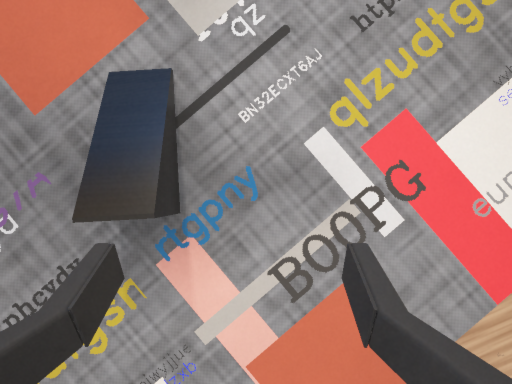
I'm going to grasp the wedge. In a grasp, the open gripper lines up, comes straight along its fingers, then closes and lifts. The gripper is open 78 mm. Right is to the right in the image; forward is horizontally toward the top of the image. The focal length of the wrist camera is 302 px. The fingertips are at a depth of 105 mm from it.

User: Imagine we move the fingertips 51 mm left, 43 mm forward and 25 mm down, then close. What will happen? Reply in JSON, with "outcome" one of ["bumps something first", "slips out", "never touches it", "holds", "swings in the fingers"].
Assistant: {"outcome": "holds"}
